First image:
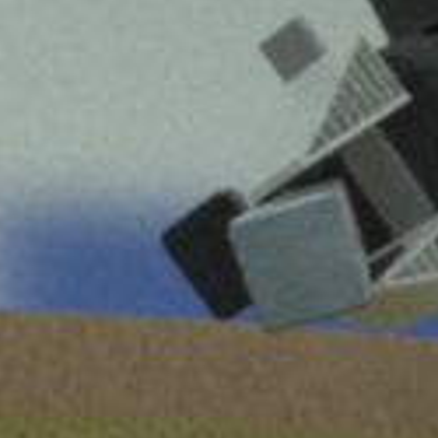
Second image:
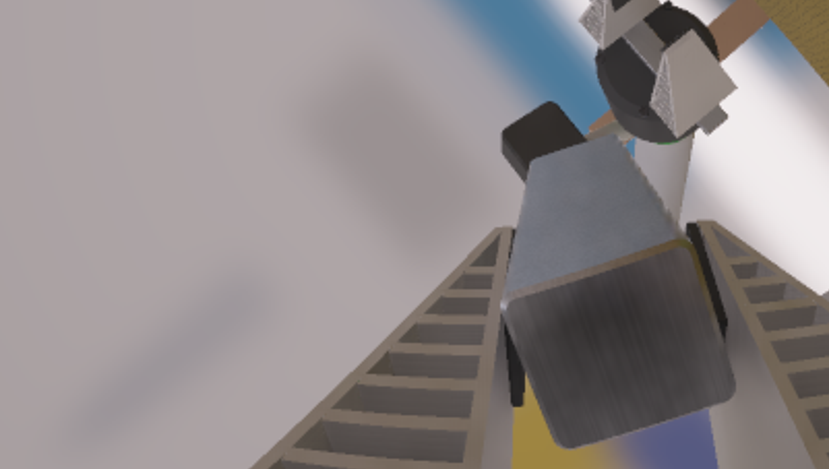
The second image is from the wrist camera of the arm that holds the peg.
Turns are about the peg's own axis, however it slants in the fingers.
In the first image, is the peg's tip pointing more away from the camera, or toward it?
Toward
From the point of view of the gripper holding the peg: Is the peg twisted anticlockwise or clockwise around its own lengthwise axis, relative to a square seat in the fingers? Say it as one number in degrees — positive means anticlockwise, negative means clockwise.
17
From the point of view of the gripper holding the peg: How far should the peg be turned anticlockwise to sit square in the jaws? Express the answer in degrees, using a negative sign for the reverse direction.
-17
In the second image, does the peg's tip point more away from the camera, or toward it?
Away
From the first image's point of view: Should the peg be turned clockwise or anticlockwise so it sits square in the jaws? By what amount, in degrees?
Anticlockwise, 17 deg
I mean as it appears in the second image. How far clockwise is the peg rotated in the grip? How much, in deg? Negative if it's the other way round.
-17
